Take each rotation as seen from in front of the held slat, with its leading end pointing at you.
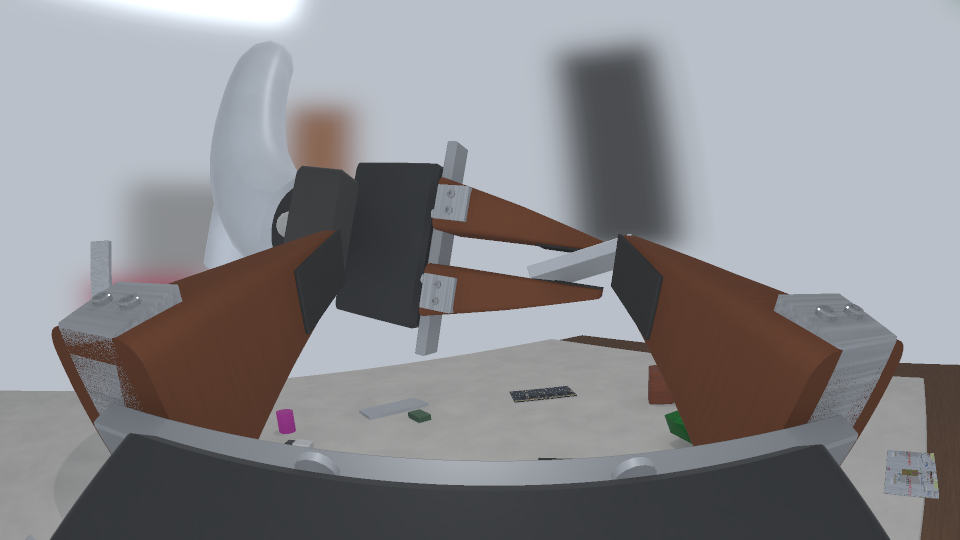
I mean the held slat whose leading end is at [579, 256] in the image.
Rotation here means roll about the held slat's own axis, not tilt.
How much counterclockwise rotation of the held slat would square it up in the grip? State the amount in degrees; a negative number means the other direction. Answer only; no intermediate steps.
-25
